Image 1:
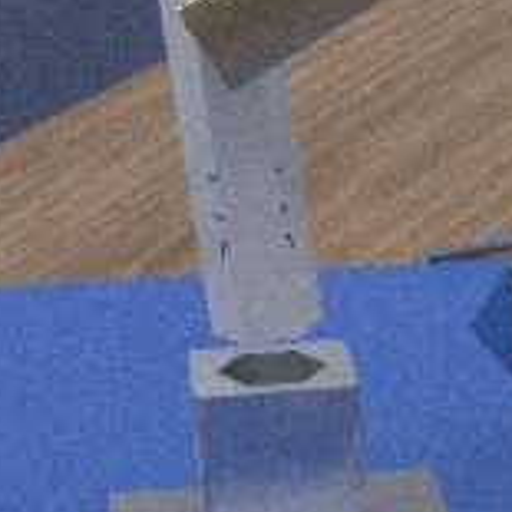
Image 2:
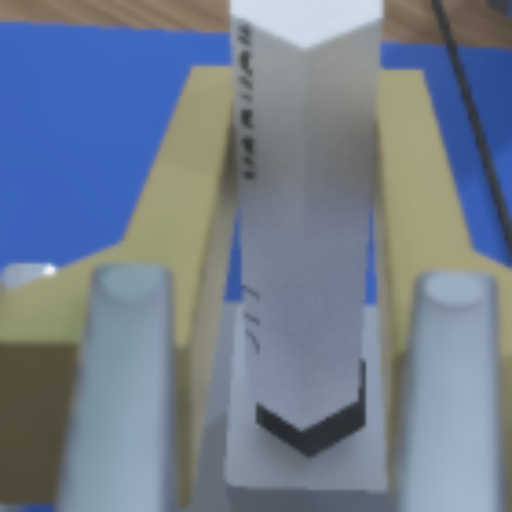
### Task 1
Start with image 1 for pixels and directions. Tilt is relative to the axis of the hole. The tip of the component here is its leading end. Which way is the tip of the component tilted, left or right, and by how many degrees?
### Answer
Right, 4 degrees
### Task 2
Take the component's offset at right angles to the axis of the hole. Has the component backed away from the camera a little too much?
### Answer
No
